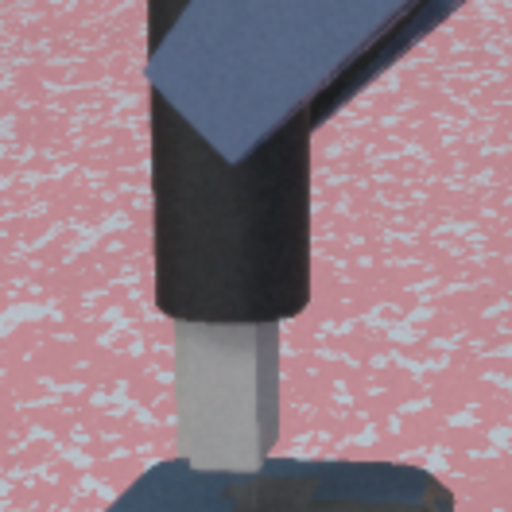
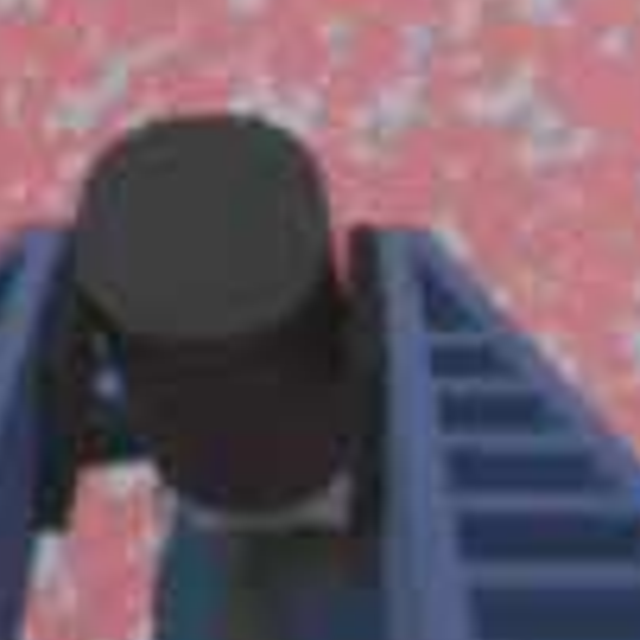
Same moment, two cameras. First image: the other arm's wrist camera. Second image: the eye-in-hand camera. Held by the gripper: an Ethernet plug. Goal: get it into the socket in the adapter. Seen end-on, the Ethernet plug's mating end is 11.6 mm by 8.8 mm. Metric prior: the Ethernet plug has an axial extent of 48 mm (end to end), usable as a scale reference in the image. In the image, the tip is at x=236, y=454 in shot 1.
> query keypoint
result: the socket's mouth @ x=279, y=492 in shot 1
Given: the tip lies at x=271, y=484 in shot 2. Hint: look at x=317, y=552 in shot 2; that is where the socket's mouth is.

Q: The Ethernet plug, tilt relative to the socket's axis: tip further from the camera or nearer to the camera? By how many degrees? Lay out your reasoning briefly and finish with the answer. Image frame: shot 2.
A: If it were straight, the Ethernet plug would be seen about 19° from end-on
It's seen about 19° from end-on
Its back end leans 19 - 19 = 0°
Answer: 0 deg

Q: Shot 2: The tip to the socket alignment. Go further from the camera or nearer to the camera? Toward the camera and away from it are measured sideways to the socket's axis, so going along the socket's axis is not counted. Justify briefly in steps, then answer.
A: Shot 2: tip at x=271, y=484, socket at x=317, y=552
Shot 1: tip at x=236, y=454, socket at x=279, y=492
Let g be the gap along the axis, d the offset away from shot 2's camera, and s the offset to the right in shot 2
s ≈ -3.0 mm
In shot 2 it looks 5.2 mm out along the axis: 0.31 g + 0.95 d + 0.02 s = 5.2
In shot 1 it looks 3.8 mm out along the axis: 0.96 g + 0.02 d + 0.27 s = 3.8
Solving: g = 4.7 mm, d = 4.0 mm
Answer: Nearer

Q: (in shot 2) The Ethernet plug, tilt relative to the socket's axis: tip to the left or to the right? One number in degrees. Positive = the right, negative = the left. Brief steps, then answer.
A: Tip at x=271, y=484
30 mm back along its center line: x=231, y=335
If it were straight, that would be at x=251, y=329
The difference has a component of 20.9 px to the left
At about 15.18 px/mm, that's 20.9 / 15.18 = 1.4 mm
Its back end leans asin(1.4 / 30) = 3° that way, so its tip points to the right
Answer: +3

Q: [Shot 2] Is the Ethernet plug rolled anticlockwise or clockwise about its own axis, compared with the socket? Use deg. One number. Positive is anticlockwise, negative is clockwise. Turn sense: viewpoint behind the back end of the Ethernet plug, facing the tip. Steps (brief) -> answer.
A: Across its tip, its midline runs from x=195, y=486 to x=346, y=483
Matched to the socket, that would run from x=195, y=486 to x=346, y=483
So it's rolled about 0°
Answer: 0
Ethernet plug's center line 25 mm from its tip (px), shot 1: x=232, y=204
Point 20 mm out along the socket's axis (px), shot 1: x=277, y=299
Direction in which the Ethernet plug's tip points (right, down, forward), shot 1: [0.00, 0.95, 0.31]
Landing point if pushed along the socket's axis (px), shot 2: x=273, y=505
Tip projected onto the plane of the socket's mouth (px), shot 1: x=237, y=500
